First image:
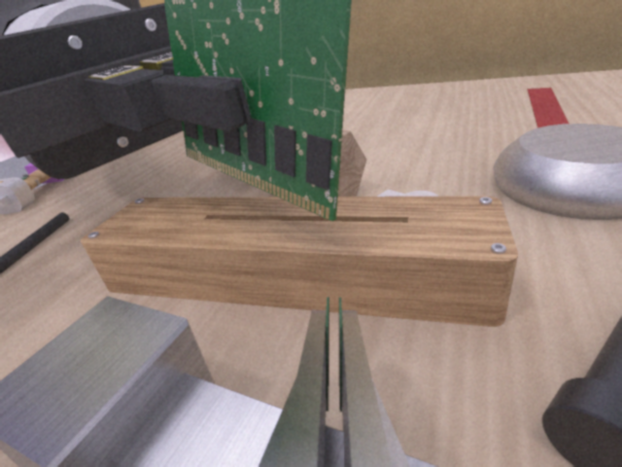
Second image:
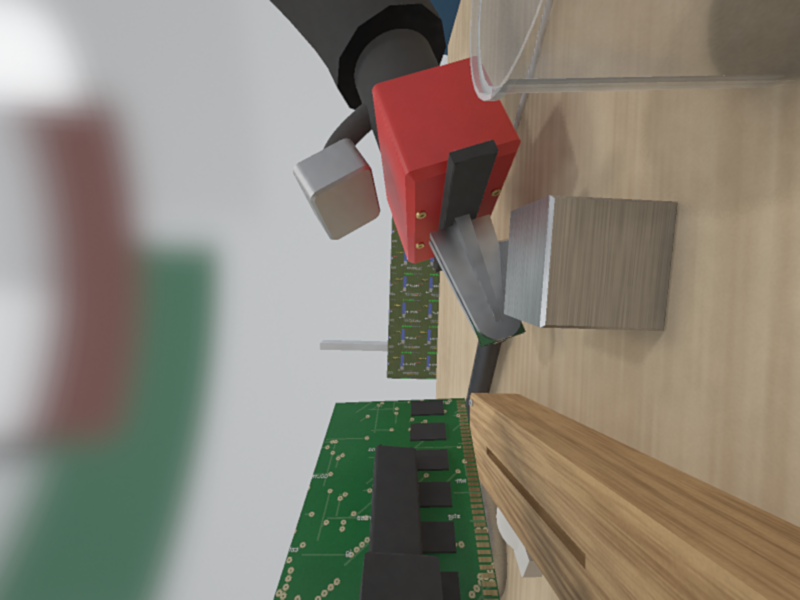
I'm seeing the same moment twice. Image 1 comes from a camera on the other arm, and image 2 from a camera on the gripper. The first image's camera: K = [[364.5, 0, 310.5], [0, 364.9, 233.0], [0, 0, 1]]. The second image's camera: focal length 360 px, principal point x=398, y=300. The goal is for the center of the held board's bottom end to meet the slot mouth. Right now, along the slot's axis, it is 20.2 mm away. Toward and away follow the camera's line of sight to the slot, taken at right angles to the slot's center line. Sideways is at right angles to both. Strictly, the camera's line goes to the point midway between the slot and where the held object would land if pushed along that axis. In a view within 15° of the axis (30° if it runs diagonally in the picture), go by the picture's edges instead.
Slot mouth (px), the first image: x=298, y=218
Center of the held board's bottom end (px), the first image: x=247, y=182
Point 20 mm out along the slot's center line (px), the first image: x=290, y=172
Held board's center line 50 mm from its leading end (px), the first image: x=238, y=27
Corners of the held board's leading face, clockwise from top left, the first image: x=188, y=157, x=192, y=156, x=331, y=218, x=327, y=220
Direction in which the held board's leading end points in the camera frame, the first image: [-0.03, 0.87, 0.49]
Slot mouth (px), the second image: x=520, y=488
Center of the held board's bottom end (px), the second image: x=479, y=479
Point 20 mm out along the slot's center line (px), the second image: x=469, y=488
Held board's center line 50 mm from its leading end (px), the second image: x=337, y=482
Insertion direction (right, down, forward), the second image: [1.00, 0.03, 0.06]
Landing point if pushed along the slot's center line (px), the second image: x=536, y=480
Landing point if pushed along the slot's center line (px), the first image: x=259, y=229
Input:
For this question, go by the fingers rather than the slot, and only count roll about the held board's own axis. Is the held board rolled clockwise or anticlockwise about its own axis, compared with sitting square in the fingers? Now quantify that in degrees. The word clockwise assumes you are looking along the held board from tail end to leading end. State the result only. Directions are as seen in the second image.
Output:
Clockwise, 1°
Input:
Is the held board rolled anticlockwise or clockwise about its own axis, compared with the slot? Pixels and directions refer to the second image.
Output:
Clockwise
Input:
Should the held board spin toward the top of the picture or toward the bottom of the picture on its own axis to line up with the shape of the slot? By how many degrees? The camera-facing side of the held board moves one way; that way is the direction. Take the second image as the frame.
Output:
Up, 28°
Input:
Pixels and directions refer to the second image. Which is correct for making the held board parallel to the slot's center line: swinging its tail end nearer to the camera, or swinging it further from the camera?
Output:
Nearer
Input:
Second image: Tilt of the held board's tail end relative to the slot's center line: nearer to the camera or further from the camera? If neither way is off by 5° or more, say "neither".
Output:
Further
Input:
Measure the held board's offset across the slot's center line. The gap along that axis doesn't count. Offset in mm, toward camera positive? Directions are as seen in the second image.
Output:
16.0 mm
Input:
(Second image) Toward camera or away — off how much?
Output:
16.0 mm toward the camera.
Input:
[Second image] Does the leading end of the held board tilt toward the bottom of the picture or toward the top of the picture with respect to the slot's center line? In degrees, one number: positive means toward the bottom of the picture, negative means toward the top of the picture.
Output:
-1
